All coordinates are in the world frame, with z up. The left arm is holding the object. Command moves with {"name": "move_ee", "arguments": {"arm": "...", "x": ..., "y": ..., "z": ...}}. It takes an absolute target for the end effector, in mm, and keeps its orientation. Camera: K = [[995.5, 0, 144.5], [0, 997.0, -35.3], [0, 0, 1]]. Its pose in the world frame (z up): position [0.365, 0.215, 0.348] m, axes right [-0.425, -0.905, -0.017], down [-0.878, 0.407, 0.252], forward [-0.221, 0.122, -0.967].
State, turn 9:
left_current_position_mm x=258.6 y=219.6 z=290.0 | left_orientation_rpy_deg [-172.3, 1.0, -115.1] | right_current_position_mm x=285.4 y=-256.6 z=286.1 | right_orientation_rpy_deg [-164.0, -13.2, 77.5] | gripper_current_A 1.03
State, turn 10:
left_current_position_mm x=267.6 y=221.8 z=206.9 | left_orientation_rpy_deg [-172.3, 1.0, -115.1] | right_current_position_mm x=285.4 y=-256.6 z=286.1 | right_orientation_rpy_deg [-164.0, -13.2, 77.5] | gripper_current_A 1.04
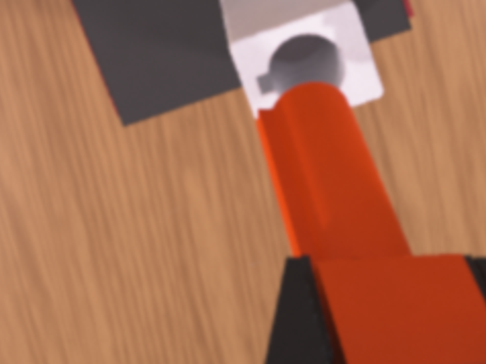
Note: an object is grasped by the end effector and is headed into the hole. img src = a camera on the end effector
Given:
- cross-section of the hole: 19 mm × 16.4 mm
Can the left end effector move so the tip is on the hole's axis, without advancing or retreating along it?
{"name": "move_ee", "arguments": {"arm": "left", "x": 269.9, "y": 219.0, "z": 206.9}}

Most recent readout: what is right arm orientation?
[-164.0, -13.2, 77.5]

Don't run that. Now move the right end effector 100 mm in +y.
{"name": "move_ee", "arguments": {"arm": "right", "x": 285.4, "y": -156.6, "z": 286.1}}
